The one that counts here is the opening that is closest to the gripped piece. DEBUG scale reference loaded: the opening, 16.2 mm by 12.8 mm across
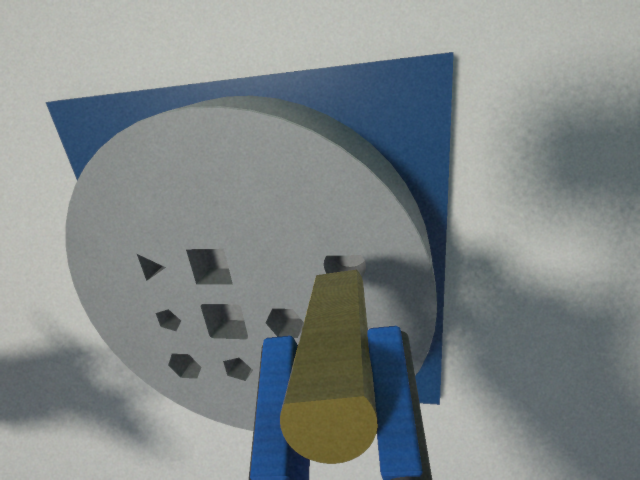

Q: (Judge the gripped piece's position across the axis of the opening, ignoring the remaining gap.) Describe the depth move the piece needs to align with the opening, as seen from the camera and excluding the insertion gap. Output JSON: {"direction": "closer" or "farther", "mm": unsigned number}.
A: {"direction": "farther", "mm": 7}
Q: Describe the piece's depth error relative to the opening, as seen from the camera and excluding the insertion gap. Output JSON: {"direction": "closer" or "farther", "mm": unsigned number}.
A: {"direction": "closer", "mm": 7}
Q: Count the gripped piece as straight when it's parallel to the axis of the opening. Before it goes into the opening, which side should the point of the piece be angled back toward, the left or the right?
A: It should be angled back toward the right.
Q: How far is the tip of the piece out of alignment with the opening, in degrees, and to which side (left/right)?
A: 4 degrees, left
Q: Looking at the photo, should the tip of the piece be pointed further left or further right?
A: It should be pointed further right.
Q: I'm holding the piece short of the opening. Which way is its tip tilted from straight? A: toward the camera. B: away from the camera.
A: B
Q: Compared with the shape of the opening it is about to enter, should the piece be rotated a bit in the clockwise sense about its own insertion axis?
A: Yes
